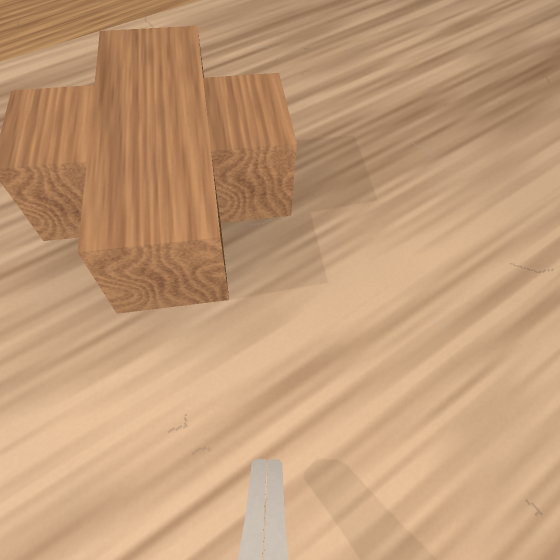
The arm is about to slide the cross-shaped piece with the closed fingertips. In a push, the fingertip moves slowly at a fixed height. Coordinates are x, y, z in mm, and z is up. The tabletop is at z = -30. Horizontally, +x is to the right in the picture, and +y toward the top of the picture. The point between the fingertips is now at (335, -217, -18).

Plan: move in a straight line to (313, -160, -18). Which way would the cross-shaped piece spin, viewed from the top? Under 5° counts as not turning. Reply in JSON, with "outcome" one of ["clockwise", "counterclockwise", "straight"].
{"outcome": "straight"}
